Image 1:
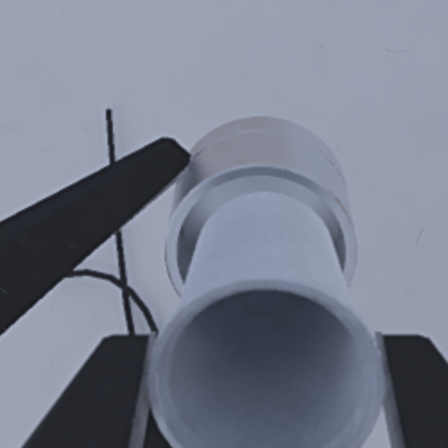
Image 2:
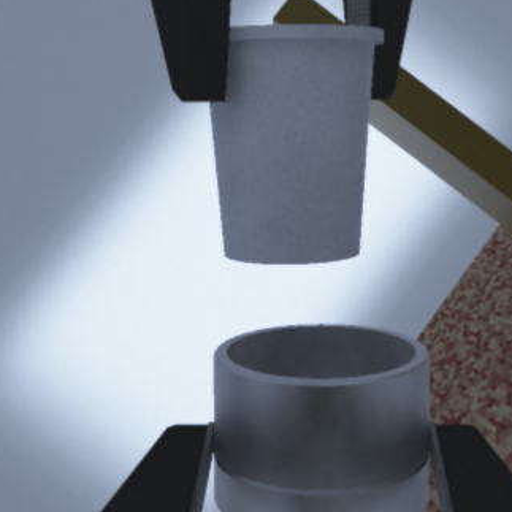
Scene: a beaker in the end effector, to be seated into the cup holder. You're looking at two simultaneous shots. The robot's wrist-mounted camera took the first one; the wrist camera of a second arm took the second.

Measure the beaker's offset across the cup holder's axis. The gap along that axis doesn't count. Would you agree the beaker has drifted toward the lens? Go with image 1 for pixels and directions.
Yes
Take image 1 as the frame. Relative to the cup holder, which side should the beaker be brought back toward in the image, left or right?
Left
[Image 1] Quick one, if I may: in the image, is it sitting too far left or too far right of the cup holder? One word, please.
right
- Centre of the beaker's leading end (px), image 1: (264, 255)
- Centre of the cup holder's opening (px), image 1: (260, 254)
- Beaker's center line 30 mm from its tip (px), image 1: (265, 359)
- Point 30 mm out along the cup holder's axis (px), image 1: (261, 350)
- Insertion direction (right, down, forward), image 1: [0.02, -0.25, 0.97]
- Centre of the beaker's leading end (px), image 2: (292, 253)
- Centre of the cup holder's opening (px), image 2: (321, 349)
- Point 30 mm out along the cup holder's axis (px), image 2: (321, 162)
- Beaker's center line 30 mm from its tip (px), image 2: (289, 70)
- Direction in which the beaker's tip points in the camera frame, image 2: [0.01, 1.00, 0.05]
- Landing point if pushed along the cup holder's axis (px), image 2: (292, 340)
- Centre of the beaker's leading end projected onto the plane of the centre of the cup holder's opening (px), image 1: (264, 215)
